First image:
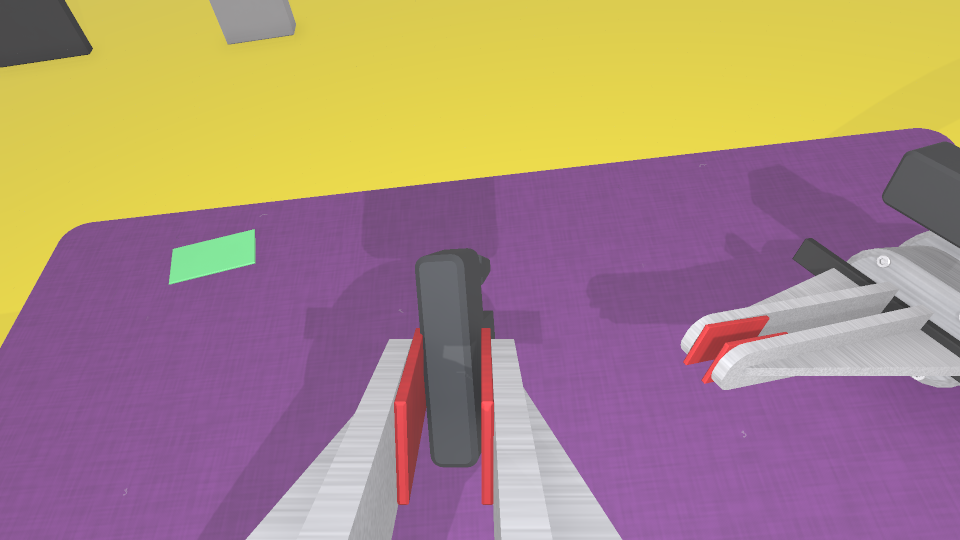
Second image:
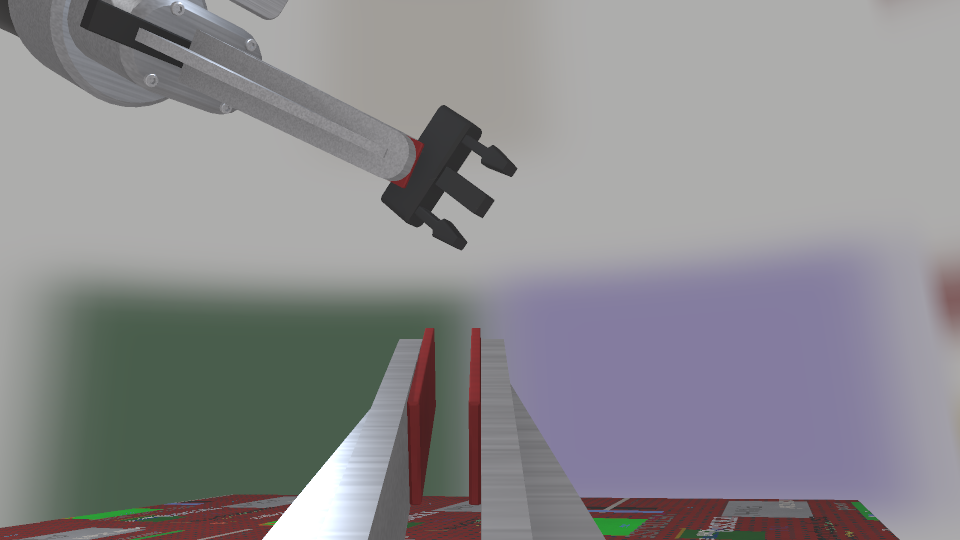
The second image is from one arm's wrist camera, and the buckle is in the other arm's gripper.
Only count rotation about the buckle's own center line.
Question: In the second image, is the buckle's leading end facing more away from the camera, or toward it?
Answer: toward

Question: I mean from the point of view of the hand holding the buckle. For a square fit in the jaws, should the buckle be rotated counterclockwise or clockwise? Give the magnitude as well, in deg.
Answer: 4.3° clockwise
